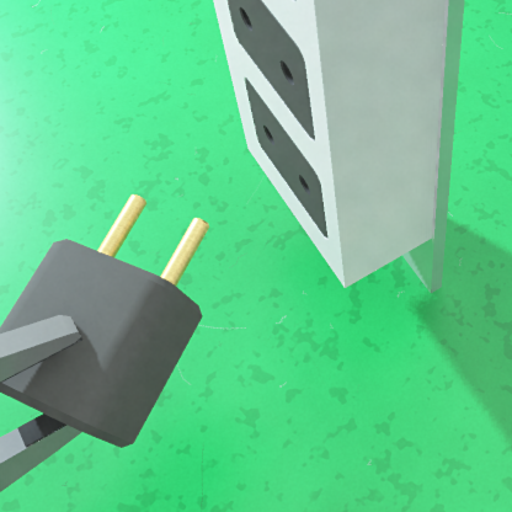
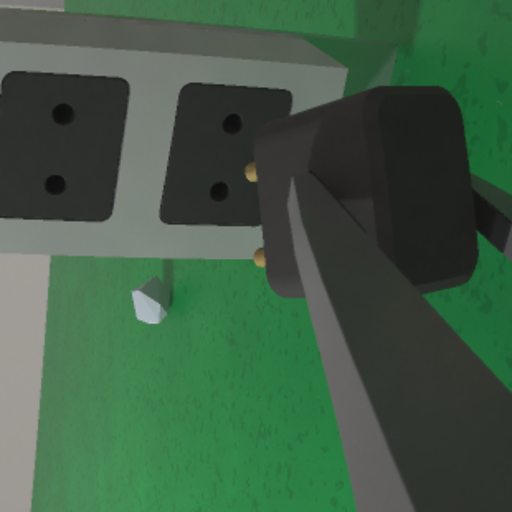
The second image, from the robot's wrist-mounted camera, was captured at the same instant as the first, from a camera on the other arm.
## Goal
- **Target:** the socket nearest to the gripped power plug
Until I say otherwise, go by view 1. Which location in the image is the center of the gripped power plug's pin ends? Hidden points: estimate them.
(170, 209)
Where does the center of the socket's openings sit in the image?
(286, 159)
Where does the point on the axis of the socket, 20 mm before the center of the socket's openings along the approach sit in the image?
(217, 194)
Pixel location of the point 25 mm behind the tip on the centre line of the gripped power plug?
(118, 299)
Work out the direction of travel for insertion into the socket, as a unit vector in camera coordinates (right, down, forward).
[0.83, -0.45, 0.34]
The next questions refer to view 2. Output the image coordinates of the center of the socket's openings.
(226, 158)
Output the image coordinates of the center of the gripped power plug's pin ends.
(256, 214)
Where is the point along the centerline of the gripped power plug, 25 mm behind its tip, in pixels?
(326, 204)
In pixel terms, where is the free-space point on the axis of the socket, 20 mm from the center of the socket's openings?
(252, 191)
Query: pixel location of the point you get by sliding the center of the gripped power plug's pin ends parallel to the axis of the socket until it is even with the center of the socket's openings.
(214, 157)
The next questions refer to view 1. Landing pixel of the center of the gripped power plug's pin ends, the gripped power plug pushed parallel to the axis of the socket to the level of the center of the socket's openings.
(284, 151)
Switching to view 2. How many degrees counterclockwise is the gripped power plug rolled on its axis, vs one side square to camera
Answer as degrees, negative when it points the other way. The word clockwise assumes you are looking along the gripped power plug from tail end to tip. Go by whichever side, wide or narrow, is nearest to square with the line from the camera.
-2.1
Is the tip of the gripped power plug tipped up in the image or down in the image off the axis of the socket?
Down
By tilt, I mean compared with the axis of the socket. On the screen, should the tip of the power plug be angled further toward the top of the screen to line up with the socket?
Yes
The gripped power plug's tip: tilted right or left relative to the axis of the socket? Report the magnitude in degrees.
Left, 12.9 degrees
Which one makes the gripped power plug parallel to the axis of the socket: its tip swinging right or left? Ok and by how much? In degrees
Right, 12.9 degrees
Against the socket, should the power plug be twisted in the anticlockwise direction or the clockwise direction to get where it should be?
clockwise
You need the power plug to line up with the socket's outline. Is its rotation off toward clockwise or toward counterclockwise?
It's off toward counterclockwise.
